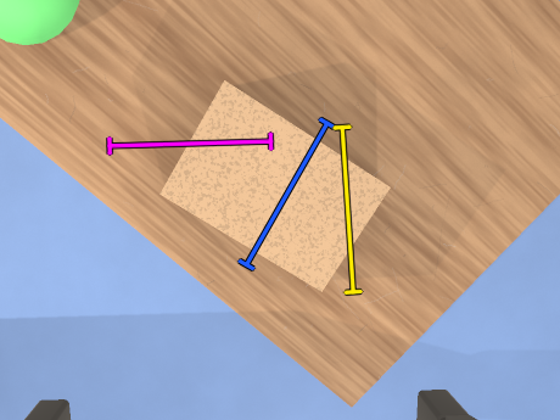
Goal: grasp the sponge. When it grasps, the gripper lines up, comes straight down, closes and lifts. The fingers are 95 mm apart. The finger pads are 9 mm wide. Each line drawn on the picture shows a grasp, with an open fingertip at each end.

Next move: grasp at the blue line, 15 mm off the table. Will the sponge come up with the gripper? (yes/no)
yes
